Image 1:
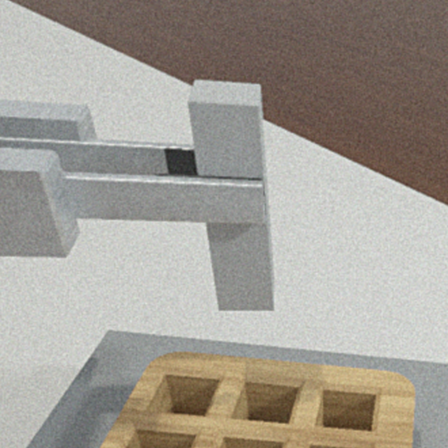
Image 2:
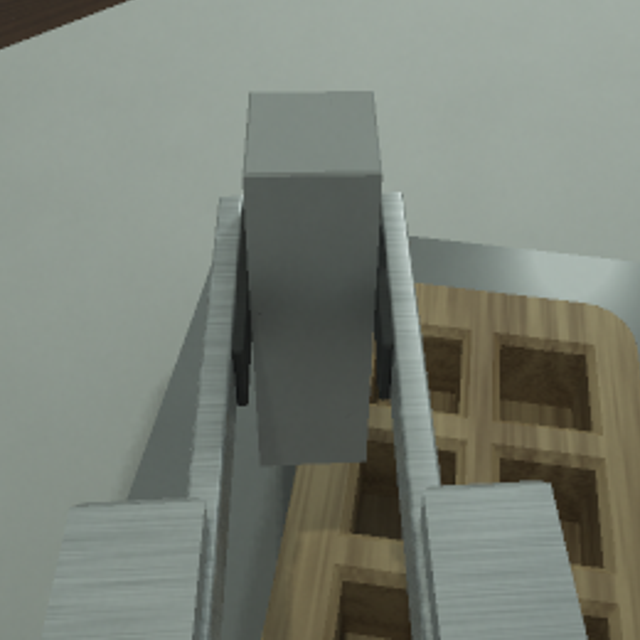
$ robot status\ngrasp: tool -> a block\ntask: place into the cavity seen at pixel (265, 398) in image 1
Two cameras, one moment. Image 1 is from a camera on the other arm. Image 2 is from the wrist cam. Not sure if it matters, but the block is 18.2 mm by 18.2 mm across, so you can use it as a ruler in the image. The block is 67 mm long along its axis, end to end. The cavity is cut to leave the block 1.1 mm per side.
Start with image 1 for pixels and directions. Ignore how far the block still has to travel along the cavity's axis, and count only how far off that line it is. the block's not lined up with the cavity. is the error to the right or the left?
to the left

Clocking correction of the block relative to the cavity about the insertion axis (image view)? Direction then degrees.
CW 11 deg

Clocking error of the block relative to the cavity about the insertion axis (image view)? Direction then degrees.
CCW 11 deg

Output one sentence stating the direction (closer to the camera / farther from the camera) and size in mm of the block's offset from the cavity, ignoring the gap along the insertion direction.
The block is 19.5 mm farther from the camera.

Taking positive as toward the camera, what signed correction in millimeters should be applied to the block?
+19.5 mm
